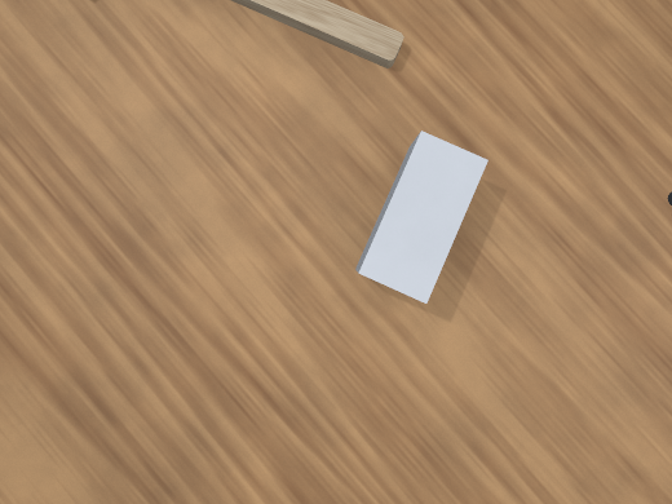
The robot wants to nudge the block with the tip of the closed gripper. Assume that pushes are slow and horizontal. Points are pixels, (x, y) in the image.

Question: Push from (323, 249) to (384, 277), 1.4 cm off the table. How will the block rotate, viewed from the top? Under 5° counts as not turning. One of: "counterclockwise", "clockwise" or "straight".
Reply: counterclockwise
